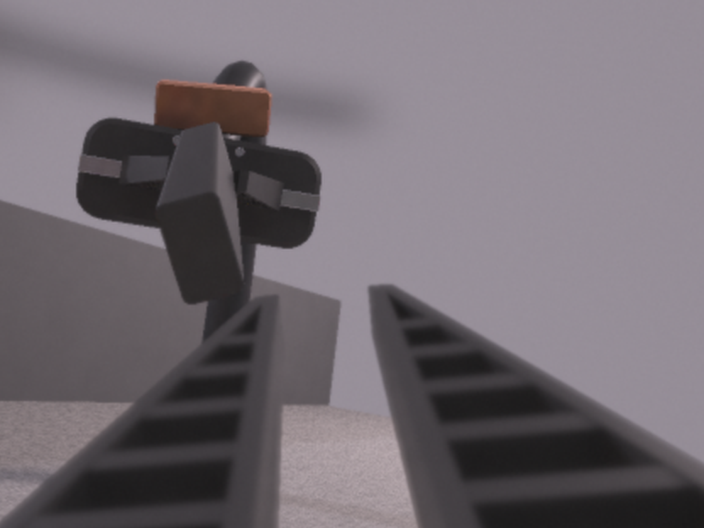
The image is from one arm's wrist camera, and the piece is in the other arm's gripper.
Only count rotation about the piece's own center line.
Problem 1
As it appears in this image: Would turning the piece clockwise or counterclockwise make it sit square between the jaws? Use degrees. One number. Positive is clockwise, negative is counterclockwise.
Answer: 25.4

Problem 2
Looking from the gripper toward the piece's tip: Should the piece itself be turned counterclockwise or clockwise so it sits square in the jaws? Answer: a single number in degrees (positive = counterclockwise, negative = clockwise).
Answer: 25.4
